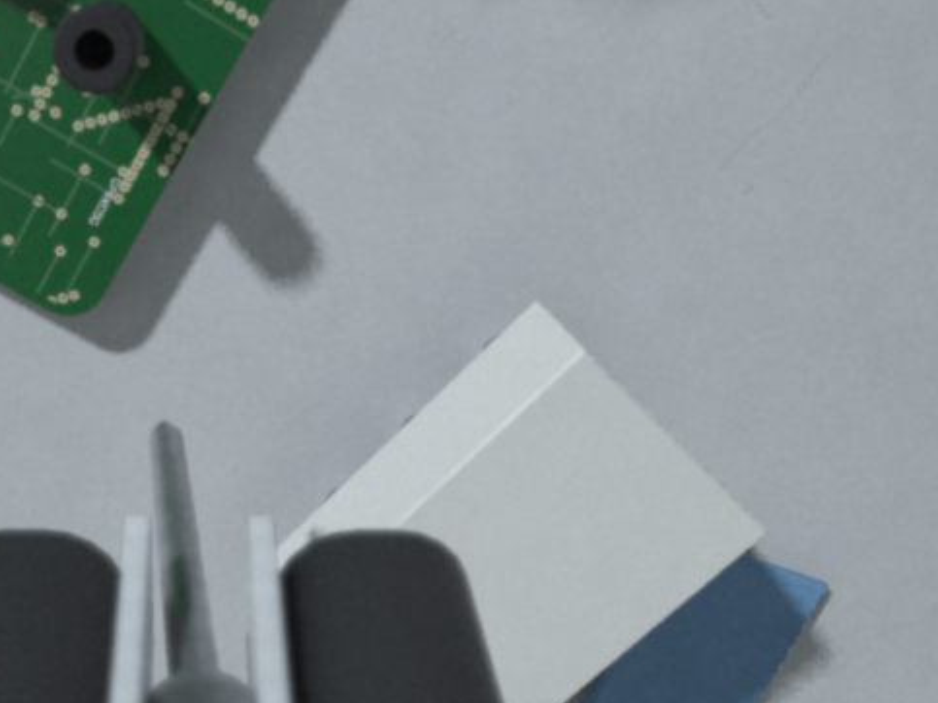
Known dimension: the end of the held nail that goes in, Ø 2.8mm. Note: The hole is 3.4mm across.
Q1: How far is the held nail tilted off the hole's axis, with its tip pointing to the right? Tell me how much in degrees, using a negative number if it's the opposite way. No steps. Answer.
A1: -4
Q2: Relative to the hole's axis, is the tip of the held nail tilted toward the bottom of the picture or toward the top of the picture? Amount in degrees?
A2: 0°
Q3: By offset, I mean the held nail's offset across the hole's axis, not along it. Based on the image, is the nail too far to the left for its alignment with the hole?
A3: No
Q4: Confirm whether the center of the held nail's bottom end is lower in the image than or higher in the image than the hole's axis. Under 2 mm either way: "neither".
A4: lower
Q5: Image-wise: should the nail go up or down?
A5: Up
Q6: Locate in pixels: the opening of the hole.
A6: x=94, y=51
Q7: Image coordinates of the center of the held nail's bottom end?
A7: x=163, y=422
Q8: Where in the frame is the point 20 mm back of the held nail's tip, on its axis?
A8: x=176, y=523
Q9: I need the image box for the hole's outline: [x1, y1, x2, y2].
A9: [73, 29, 114, 72]
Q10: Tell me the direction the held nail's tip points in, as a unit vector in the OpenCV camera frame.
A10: [-0.07, -0.37, 0.93]
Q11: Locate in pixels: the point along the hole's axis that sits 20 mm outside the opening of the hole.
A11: x=70, y=72
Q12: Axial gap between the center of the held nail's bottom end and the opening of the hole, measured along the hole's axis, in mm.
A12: Hard to tell when looking along the axis: about 8 to 20 mm. A side view would help.
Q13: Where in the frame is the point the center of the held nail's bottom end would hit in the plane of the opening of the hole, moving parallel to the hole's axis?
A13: x=166, y=384
